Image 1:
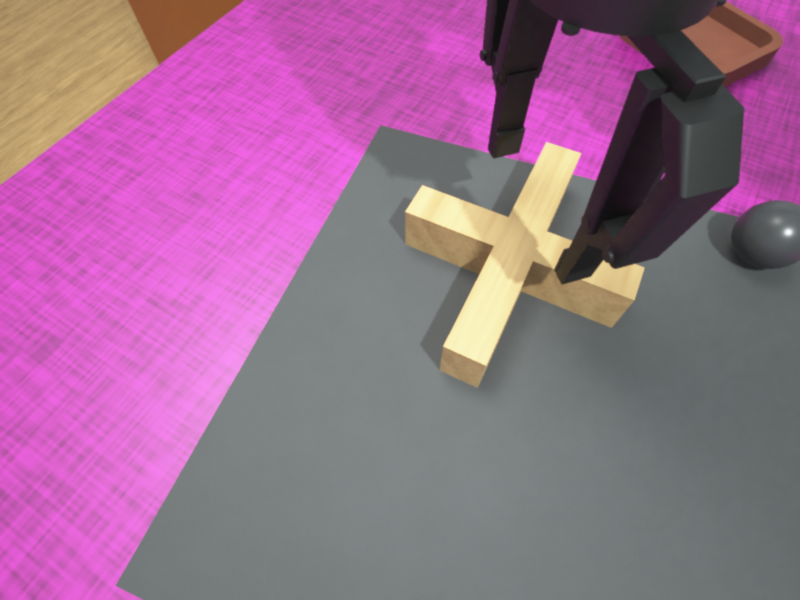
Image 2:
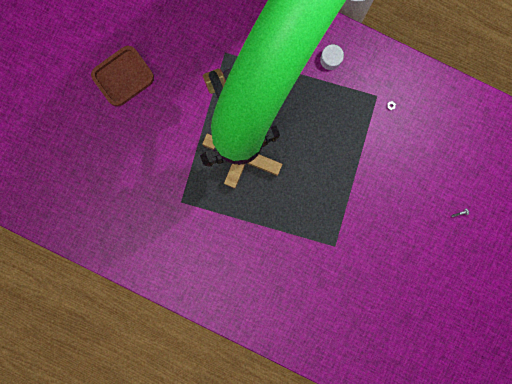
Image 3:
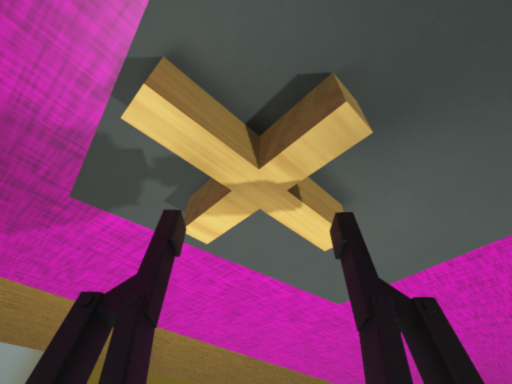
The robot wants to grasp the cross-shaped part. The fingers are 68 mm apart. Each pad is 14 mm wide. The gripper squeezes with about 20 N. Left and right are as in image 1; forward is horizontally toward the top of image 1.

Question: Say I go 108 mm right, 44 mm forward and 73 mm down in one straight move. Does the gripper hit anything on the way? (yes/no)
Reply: yes
